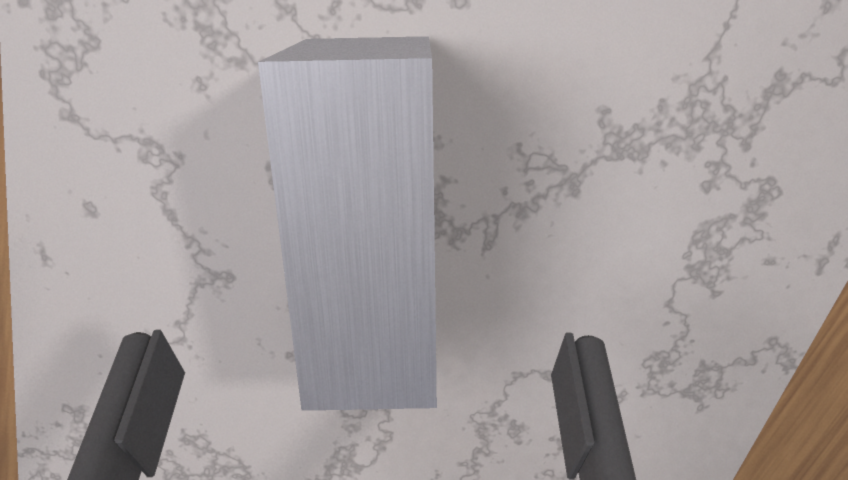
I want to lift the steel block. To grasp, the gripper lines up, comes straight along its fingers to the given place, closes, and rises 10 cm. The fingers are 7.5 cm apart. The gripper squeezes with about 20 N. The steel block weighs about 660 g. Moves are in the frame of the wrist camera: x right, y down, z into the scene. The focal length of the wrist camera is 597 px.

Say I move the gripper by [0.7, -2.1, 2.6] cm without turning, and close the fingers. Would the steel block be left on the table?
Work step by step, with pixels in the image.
Open fingertips: [249, 244] and [562, 246]
Their height above the table: 1.2 cm
Way in: clear.
The fingers overlap it by 3.9 cm from their tips.
Width at the pads: 2.9 cm
Once gripped, the pads press on it head-on.
Weight: about 660 g
Center of mass: [368, 214]
The pads can hold that.
Answer: No.
